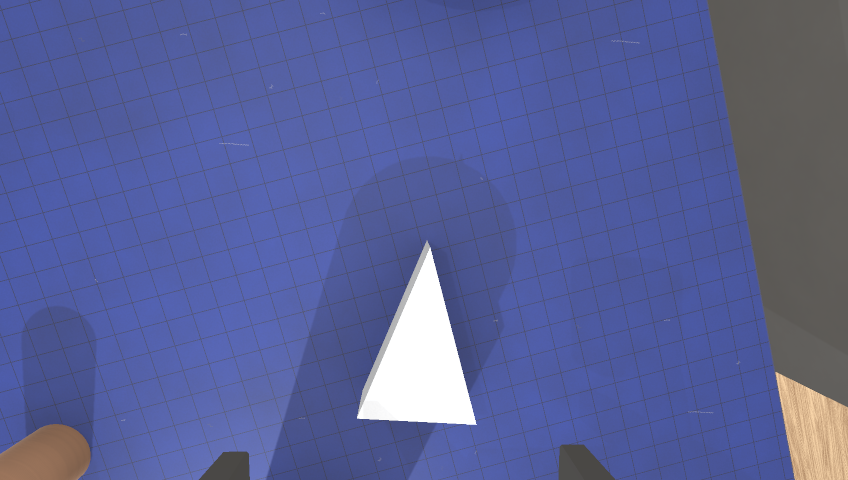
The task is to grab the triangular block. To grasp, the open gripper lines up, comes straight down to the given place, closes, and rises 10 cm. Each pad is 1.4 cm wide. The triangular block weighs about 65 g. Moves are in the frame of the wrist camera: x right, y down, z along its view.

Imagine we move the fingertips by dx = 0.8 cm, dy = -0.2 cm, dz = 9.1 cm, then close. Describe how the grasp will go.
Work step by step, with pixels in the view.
Open fingertips: [341, 369] and [519, 366]
Their height above the table: 3.5 cm
Way in: clear.
Between the pads: nothing. They close 0.3 cm short of it.
Answer: The fingers miss it, and close on air.
